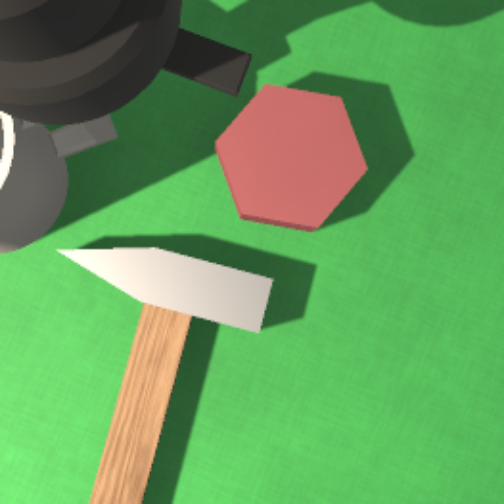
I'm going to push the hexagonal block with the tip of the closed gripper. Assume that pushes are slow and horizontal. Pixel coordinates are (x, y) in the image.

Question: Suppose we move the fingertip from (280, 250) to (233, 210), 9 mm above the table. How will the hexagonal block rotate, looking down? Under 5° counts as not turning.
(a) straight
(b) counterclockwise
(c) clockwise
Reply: c
